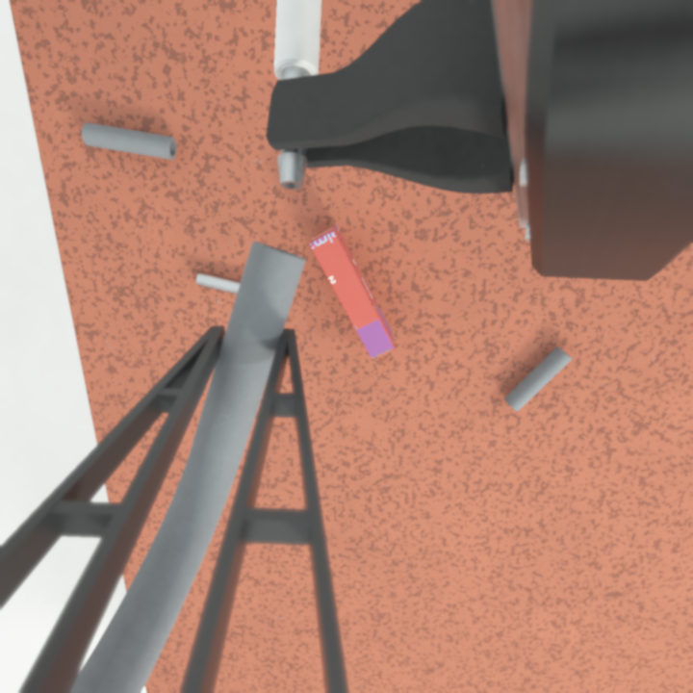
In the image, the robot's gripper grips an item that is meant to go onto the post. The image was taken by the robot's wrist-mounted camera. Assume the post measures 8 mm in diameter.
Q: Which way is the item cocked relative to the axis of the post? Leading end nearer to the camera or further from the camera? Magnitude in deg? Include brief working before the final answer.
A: If it were straight, the item would be seen about 76° from end-on
It's seen about 92° from end-on
Its tail end leans 92 - 76 = 16° further from the camera, so its leading end points nearer to the camera
Answer: Nearer, 16 degrees
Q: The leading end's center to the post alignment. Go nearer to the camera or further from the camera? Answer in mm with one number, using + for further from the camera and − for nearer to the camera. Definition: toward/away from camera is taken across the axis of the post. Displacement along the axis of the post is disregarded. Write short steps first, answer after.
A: Leading end at (279, 249), post at (291, 185)
Gap along the axis ≈ 20.2 mm
Pushed straight on, it lands at (283, 165)
Its miss has a component of 19.0 px nearer to the camera
Scale that way ≈ 1.6 px/mm
Offset = 19.0 / 1.6 = 11.9 mm
Answer: 11.9
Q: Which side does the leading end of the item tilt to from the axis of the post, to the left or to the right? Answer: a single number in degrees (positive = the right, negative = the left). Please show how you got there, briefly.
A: Leading end at (279, 249)
50 mm back along its center line: (221, 438)
If it were straight, that would be at (270, 463)
The difference has a component of 54.0 px to the left
At about 4.19 px/mm, that's 54.0 / 4.19 = 12.9 mm
Its tail end leans asin(12.9 / 50) = 15° that way, so its leading end points to the right
Answer: 15
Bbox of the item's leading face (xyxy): [252, 240, 306, 259]
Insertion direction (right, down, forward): [0.04, -1.00, 0.04]
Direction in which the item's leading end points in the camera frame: [0.33, -0.93, -0.18]
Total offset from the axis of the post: 12.1 mm
